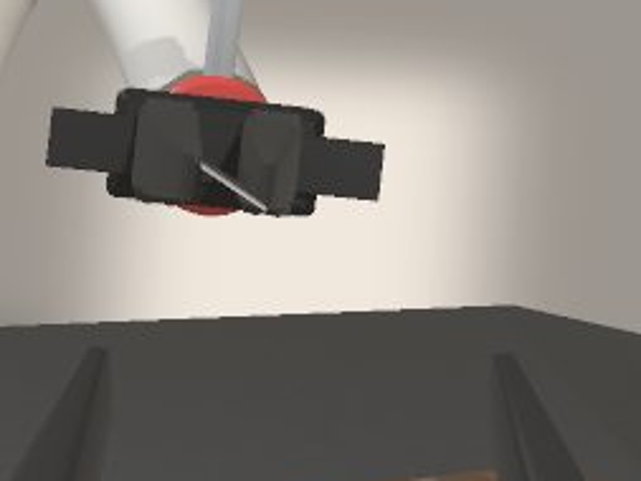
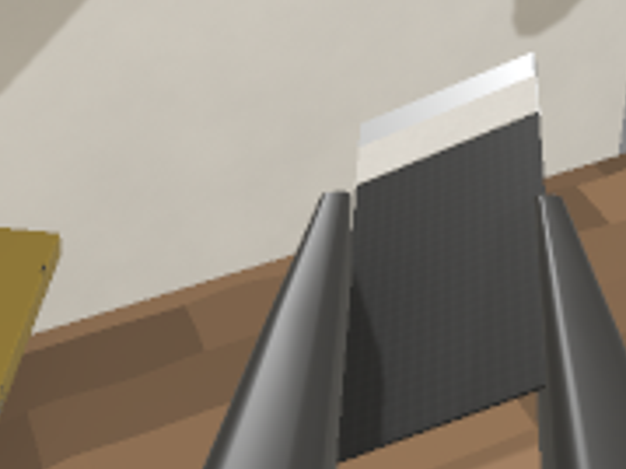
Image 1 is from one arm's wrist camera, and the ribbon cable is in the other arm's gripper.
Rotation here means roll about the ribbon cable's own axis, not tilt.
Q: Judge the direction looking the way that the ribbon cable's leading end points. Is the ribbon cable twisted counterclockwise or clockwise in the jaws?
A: Counterclockwise

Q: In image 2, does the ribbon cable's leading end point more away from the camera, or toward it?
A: Away
